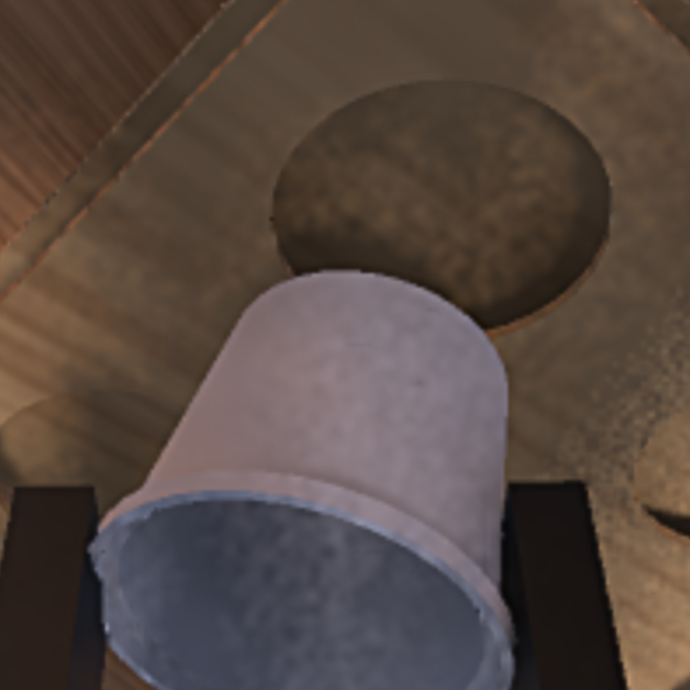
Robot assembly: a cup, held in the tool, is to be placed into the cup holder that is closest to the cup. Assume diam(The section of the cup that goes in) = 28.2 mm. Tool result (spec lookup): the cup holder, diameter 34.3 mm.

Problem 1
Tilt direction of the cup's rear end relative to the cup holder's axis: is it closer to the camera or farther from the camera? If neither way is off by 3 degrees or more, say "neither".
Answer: neither
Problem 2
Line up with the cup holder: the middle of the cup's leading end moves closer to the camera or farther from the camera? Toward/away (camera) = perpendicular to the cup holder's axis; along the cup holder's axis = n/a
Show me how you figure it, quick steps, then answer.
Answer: Leading end at [367, 380], cup holder at [440, 225]
Gap along the axis ≈ 12.1 mm
Pushed straight in, it lands at [368, 298]
Its miss has a component of 72.0 px farther from the camera
Scale that way ≈ 7.31 px/mm
Offset = 72.0 / 7.31 = 9.8 mm
Answer: closer
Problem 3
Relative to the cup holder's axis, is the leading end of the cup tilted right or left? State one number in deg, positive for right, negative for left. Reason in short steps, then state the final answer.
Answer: Leading end at [367, 380]
30 mm back along its center line: [294, 629]
If it were straight, that would be at [361, 639]
The difference has a component of 67.1 px left
At about 11.95 px/mm, that's 67.1 / 11.95 = 5.6 mm
Its rear end leans asin(5.6 / 30) = 11° that way, so its leading end points right
Answer: +11
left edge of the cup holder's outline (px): [271, 227]
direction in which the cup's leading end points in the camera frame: [0.22, -0.68, 0.70]
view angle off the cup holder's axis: 39 degrees
